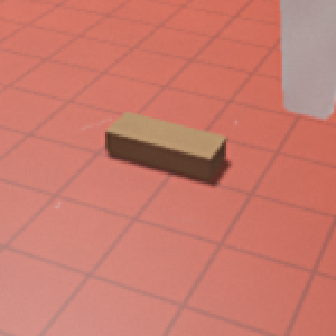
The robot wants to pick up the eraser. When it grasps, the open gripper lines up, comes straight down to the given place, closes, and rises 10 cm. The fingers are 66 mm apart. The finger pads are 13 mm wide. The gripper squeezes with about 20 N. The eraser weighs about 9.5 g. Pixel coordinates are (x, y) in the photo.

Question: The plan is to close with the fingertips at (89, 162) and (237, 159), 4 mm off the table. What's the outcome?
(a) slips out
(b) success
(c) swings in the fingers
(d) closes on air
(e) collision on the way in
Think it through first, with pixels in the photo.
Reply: Way in: clear.
The fingers overlap it by 7 mm from their tips.
They meet a corner or a slope.
That's too steep for friction to hold.
Answer: a
